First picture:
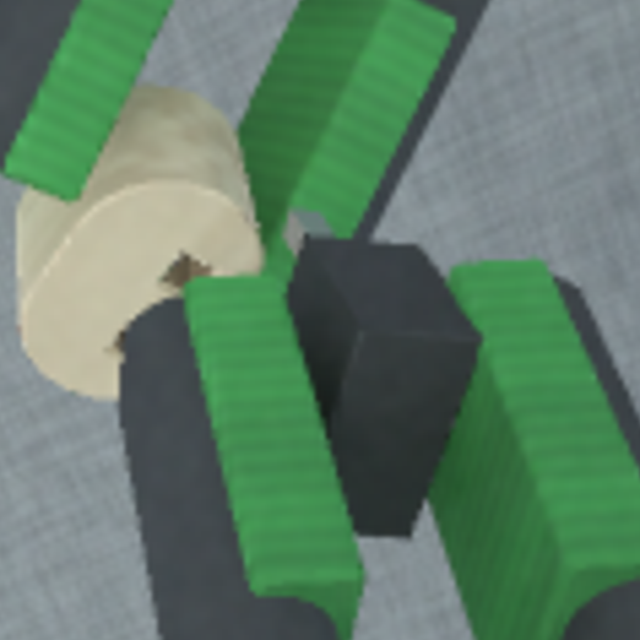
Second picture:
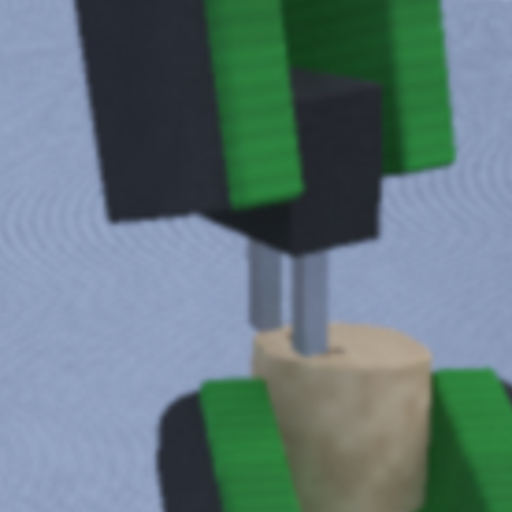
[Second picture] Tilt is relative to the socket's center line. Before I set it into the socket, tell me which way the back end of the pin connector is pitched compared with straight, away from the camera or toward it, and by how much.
Toward the camera by 9°
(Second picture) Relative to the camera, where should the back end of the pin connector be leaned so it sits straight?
Away from the camera
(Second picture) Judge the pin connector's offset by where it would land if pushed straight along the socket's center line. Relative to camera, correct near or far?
Far
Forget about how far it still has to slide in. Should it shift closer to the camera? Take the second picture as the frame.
No
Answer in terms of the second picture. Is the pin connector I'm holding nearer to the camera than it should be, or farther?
It's nearer than it should be.
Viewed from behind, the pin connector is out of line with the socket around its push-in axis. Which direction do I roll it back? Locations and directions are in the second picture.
Clockwise
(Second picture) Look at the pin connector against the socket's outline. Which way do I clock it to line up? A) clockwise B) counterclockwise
A
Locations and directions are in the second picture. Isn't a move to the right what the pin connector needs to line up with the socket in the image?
Yes
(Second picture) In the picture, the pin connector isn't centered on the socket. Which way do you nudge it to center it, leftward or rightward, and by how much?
Rightward, 2.6 mm
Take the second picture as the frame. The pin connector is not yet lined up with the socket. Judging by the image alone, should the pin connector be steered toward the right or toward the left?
Toward the right
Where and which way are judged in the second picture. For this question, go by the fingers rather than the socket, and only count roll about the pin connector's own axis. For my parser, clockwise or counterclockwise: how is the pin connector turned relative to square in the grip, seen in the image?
clockwise
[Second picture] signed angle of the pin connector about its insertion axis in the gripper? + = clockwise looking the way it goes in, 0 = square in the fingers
+12°
